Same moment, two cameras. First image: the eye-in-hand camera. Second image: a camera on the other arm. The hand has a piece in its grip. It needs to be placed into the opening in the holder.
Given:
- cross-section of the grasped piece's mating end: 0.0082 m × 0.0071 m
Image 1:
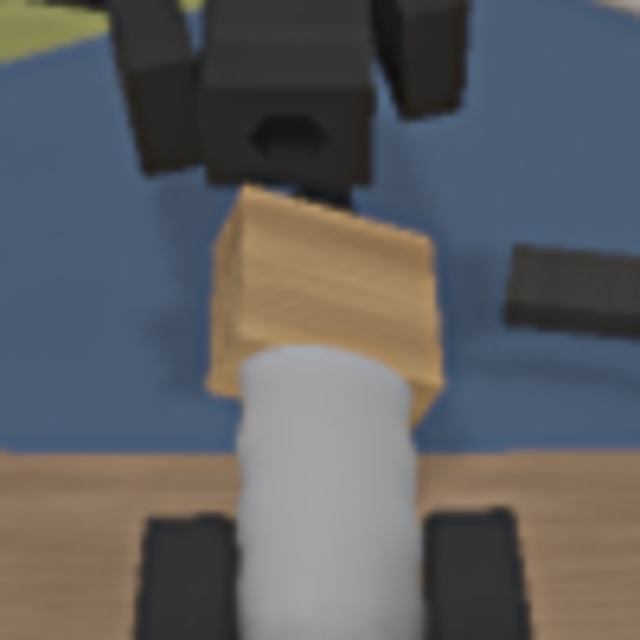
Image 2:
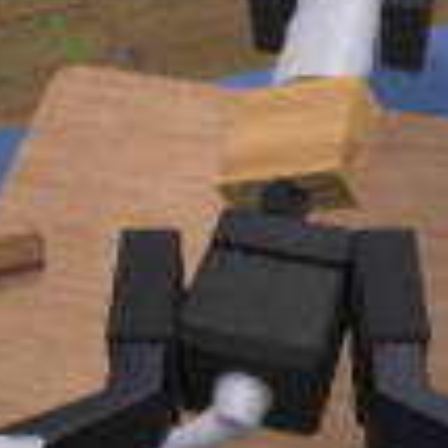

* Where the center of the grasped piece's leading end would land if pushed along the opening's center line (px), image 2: (263, 263)
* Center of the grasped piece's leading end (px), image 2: (278, 224)
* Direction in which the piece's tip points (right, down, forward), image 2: [-0.23, 0.67, -0.71]
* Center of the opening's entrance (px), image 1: (288, 139)
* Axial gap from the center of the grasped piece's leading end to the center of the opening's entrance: 9 mm
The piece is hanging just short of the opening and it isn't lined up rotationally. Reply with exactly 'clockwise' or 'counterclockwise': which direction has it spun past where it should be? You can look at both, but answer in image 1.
clockwise
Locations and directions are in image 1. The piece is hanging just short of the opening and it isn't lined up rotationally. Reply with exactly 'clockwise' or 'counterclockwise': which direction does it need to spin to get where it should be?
counterclockwise
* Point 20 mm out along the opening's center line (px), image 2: (319, 175)
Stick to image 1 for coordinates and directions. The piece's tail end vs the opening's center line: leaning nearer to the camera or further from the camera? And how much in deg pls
Nearer, 10°
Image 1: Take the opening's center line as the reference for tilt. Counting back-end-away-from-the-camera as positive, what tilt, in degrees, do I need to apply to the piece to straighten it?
10 degrees
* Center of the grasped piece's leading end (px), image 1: (321, 205)
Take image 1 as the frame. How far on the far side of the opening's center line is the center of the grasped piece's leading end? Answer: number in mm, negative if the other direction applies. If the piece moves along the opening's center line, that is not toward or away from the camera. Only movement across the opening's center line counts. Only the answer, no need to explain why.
1
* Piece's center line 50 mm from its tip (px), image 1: (331, 595)
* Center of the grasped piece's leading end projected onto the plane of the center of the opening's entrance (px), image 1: (321, 144)
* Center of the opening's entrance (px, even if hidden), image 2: (288, 263)
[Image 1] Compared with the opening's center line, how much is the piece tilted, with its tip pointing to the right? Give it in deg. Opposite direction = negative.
-1
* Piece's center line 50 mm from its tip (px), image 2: (339, 7)
